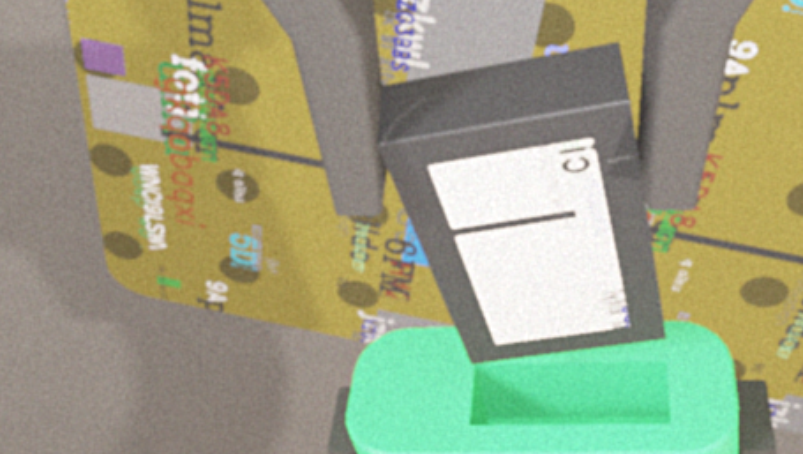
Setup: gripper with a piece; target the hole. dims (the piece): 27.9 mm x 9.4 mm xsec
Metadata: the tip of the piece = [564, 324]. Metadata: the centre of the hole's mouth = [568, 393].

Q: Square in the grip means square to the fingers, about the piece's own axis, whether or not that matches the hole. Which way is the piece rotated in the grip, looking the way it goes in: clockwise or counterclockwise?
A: counterclockwise
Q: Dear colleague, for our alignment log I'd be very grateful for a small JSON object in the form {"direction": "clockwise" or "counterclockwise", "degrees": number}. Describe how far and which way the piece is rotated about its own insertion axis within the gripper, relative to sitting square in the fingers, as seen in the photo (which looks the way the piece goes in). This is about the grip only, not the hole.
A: {"direction": "counterclockwise", "degrees": 3}
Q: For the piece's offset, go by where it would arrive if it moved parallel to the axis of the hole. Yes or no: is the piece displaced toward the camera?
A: No
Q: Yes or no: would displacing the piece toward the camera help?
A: Yes
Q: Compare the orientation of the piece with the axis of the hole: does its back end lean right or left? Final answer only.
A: Left
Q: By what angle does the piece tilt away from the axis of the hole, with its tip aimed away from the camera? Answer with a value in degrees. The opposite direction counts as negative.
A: 7
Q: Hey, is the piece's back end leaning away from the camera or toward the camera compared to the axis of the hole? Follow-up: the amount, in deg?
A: 7° toward
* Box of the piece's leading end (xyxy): [468, 284, 666, 365]
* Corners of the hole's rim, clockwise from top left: [474, 364], [666, 360], [670, 423], [469, 425]
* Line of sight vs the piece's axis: 32°
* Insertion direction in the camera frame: [0.19, 0.73, 0.66]
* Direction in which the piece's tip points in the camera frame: [0.25, 0.64, 0.73]
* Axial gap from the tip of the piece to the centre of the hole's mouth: 14 mm
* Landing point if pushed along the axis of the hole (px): [573, 380]
